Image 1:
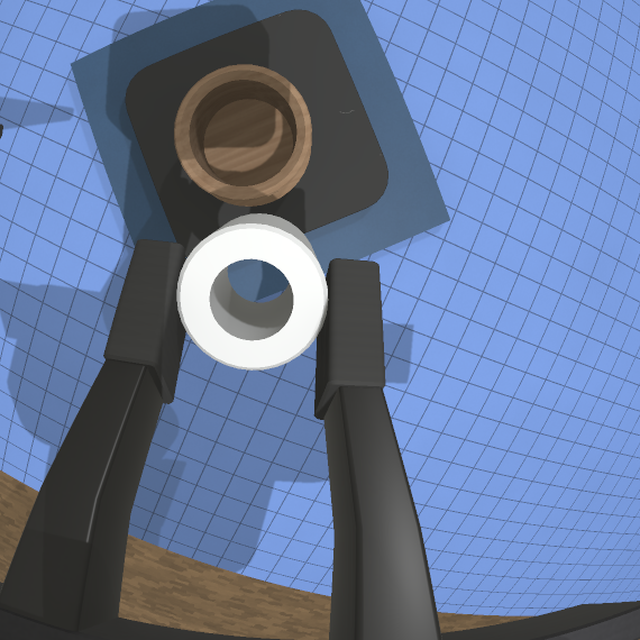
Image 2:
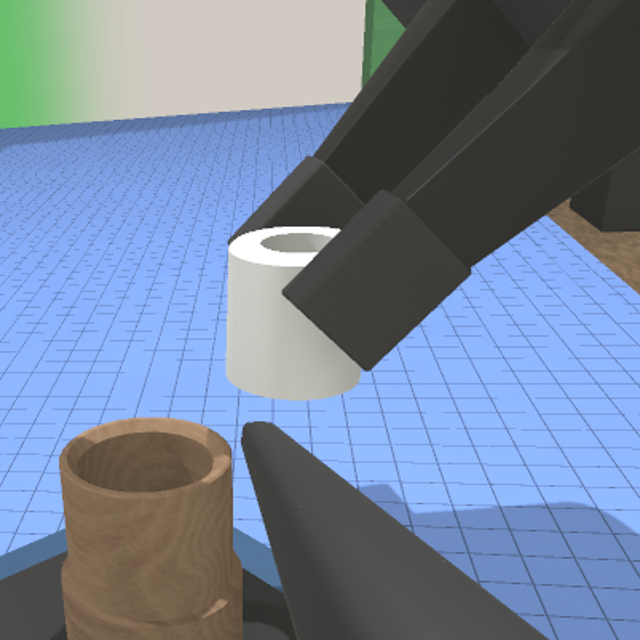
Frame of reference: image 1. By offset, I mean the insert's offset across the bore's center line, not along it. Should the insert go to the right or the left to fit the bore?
It should go to the left.
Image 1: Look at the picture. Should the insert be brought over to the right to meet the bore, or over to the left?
left
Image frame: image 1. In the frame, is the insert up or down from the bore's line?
It's down from the line in the frame.
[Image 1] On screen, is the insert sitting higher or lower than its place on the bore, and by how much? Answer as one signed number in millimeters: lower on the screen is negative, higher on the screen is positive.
-32.7 mm
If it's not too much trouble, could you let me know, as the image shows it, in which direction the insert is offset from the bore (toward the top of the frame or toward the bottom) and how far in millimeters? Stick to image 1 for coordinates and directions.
Toward the bottom of the frame, 32.7 mm
